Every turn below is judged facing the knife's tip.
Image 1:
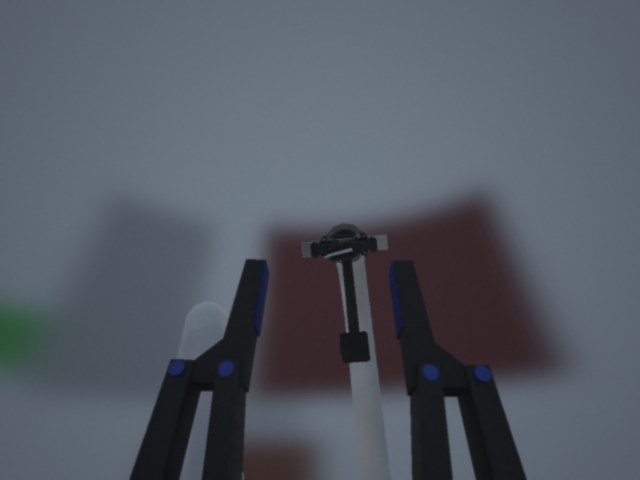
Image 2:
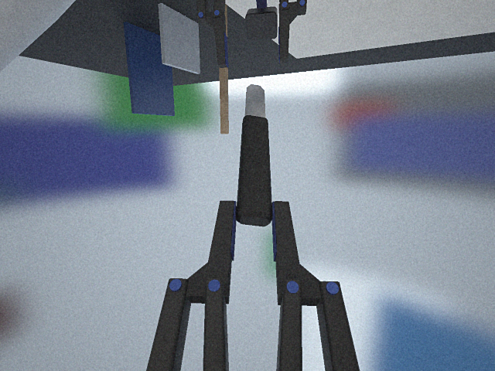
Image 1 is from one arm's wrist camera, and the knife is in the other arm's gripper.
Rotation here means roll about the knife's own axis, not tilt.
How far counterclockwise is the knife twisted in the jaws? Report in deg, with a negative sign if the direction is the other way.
10.5
